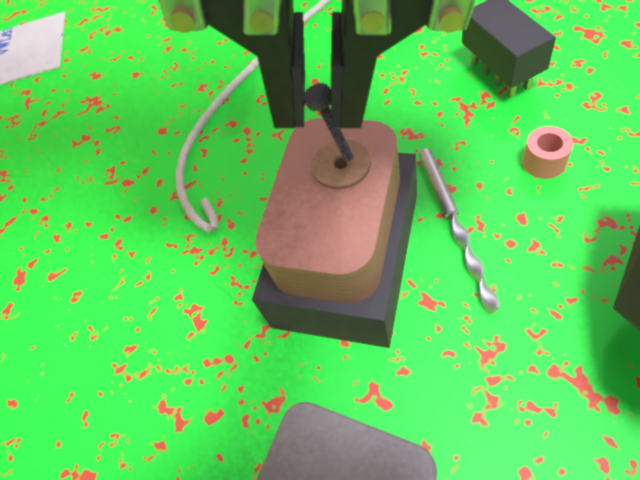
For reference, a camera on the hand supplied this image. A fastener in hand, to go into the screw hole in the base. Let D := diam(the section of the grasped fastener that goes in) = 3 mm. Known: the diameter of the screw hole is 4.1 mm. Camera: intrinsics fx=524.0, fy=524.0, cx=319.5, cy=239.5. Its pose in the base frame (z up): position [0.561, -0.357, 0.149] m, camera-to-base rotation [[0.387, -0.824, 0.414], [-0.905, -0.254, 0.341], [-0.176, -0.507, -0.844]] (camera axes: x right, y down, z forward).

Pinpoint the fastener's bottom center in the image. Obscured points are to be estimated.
(349, 158)
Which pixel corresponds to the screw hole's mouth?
(340, 162)
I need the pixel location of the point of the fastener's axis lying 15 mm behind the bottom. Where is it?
(331, 123)
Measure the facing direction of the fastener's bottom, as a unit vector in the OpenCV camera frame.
[0.36, 0.49, 0.80]
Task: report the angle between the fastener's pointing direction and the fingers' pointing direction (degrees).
21
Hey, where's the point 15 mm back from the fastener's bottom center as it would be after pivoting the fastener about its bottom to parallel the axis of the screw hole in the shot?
(341, 121)
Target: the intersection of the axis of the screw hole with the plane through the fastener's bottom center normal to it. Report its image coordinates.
(339, 159)
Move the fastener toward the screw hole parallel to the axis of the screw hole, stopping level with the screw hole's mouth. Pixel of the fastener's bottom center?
(349, 161)
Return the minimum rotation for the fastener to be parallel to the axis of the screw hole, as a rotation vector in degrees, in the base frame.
[10, 4, 0]
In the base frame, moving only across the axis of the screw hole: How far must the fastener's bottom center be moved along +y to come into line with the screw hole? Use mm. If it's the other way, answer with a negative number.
2
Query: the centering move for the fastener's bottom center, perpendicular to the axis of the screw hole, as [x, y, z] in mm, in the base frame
[-1.1, 2.5, 0.0]
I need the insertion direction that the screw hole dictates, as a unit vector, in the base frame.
[0.00, 0.00, -1.00]
